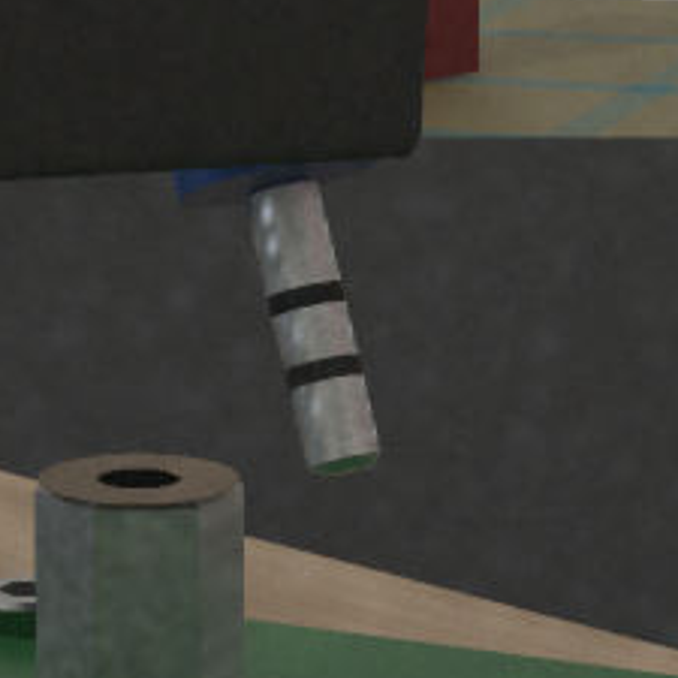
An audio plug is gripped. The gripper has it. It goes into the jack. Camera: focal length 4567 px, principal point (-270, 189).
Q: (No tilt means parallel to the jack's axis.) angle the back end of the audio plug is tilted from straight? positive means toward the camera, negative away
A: -19°
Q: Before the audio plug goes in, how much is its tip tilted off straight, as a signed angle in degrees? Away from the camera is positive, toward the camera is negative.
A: -19°
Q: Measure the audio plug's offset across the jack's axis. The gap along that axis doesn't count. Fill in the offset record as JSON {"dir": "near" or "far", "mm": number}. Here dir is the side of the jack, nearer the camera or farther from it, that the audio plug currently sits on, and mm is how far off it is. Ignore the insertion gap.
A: {"dir": "near", "mm": 6}
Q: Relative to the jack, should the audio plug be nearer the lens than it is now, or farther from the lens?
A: Farther
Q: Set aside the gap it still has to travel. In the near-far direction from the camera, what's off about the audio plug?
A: It's too near the camera.
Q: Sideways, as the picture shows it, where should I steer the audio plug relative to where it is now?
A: Further left
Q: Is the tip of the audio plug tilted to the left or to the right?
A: The tip is tilted to the right.
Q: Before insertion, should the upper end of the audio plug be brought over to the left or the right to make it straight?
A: right
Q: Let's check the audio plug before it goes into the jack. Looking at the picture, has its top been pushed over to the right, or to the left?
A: Left
